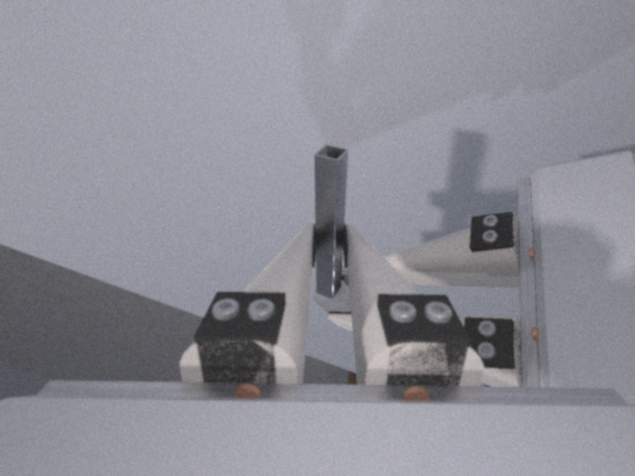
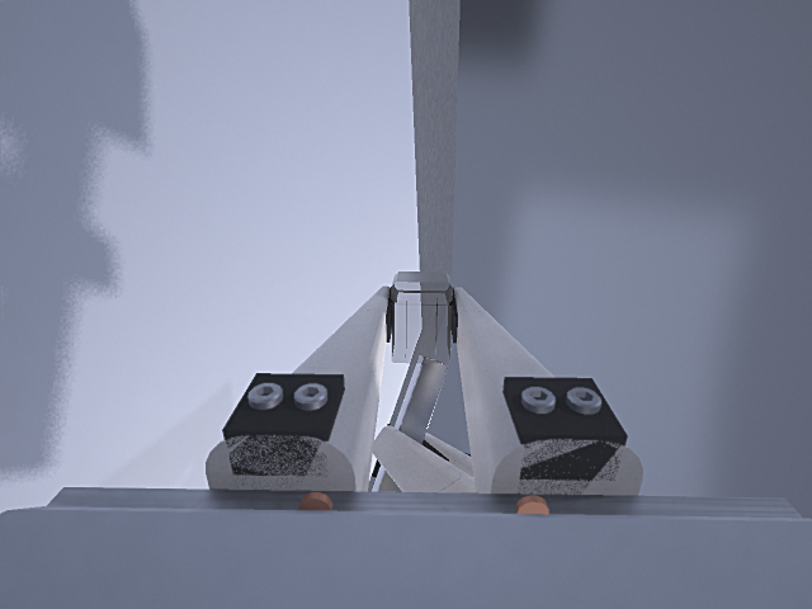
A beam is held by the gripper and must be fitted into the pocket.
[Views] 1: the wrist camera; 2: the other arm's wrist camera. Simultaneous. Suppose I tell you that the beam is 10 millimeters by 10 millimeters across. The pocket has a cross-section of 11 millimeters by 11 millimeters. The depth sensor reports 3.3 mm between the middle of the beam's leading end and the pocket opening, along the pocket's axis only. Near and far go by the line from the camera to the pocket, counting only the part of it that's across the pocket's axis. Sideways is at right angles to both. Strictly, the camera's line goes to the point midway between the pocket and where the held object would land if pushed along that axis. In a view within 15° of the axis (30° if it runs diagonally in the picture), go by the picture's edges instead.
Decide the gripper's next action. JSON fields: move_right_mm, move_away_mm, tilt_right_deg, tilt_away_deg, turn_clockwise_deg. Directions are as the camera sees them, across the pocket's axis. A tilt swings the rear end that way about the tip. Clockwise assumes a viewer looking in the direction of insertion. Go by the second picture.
{"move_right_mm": -4.9, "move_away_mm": -0.3, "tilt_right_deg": 18, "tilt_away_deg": 21, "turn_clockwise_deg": -7}
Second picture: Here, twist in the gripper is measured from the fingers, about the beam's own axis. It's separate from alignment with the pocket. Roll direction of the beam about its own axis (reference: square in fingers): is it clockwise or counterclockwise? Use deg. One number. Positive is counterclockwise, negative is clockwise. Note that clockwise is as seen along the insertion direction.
-25
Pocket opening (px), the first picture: (333, 283)
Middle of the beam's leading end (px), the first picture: (328, 289)
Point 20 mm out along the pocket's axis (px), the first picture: (317, 265)
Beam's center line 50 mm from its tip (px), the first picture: (330, 211)
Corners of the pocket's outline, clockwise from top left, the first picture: (327, 273), (345, 274), (340, 293), (322, 292)
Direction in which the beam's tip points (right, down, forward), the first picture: [-0.01, 0.77, 0.64]
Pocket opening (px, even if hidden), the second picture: (420, 352)
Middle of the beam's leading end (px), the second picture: (434, 360)
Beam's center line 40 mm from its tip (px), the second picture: (397, 464)
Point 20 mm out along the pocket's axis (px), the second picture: (420, 400)
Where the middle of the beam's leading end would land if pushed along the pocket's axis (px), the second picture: (434, 352)
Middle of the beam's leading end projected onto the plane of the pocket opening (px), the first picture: (331, 292)
